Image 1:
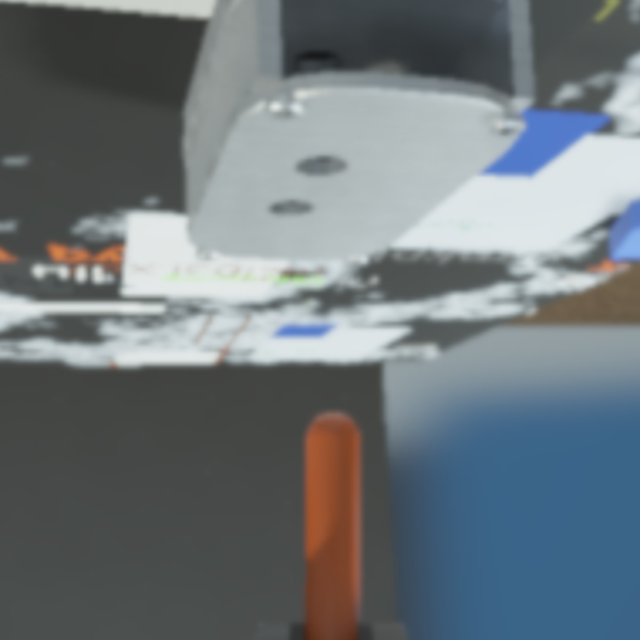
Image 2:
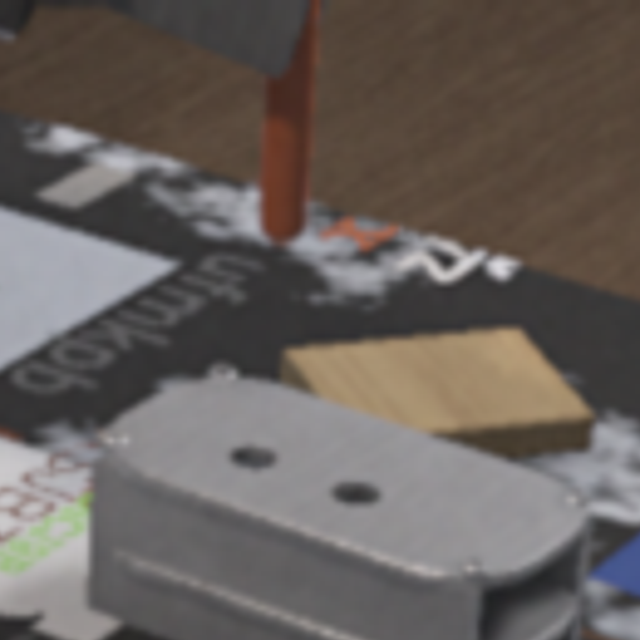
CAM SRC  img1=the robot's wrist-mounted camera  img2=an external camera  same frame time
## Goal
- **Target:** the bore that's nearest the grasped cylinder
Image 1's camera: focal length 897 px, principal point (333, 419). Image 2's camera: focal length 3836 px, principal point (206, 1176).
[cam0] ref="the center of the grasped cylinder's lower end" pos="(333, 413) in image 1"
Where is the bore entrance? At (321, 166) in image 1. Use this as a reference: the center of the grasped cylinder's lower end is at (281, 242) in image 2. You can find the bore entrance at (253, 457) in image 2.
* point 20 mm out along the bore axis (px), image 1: (326, 292)
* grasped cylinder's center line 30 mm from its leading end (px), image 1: (331, 609)
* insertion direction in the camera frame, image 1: [-0.05, -1.00, 0.08]
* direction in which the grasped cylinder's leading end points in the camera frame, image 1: [0.01, -1.00, 0.08]
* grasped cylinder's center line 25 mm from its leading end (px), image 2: (288, 95)
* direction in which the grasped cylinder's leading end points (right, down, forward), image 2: [-0.03, 0.77, 0.64]
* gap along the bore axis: 38.5 mm
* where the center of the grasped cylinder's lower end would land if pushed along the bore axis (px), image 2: (268, 460)
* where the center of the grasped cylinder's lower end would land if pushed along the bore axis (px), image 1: (322, 172)
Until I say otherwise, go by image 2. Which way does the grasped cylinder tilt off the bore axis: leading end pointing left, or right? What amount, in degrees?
right, 0.8°
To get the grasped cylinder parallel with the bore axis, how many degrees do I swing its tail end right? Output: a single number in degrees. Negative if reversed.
+0.8
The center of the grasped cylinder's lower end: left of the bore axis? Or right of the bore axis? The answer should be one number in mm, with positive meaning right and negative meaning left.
+2.5
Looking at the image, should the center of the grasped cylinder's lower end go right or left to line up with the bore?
left
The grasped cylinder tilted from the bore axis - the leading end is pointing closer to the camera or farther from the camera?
farther
